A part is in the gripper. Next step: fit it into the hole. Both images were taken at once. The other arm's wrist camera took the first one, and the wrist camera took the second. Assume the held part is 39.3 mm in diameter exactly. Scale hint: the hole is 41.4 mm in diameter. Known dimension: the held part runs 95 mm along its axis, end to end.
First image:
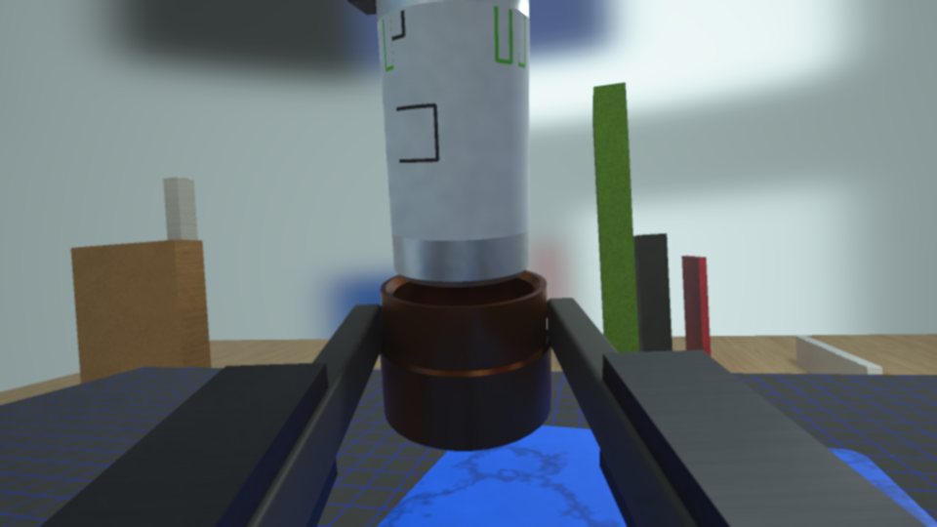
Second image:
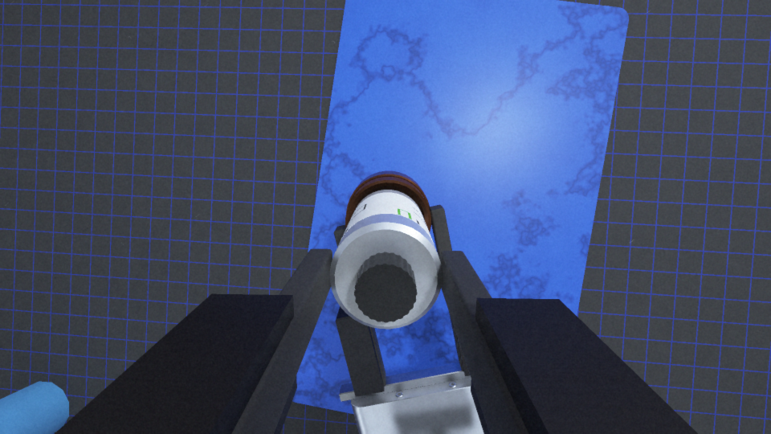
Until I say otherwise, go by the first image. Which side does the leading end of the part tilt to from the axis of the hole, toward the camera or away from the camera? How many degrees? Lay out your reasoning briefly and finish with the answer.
Leading end at [462, 270]
50 mm back along its center line: [455, 90]
If it were straight, that would be at [456, 90]
The difference has a component of 0.0 px away from the camera
At about 0.55 px/mm, that's 0.0 / 0.55 = 0.0 mm
Its rear end leans asin(0.0 / 50) = 0° that way
So: 0°

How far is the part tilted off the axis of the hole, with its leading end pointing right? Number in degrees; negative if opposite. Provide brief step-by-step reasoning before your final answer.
Leading end at [462, 270]
50 mm back along its center line: [455, 90]
If it were straight, that would be at [456, 90]
The difference has a component of 0.1 px left
At about 3.7 px/mm, that's 0.1 / 3.7 = 0.0 mm
Its rear end leans asin(0.0 / 50) = 0° that way
So: 0
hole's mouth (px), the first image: [463, 282]
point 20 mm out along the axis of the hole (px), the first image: [461, 214]
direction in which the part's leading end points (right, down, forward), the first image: [0.03, 0.98, 0.22]
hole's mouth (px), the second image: [388, 222]
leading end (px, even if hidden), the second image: [387, 224]
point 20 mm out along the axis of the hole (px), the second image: [388, 231]
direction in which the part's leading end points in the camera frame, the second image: [0.01, -0.21, 0.98]
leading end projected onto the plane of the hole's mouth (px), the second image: [387, 222]
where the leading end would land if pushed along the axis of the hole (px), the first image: [462, 282]
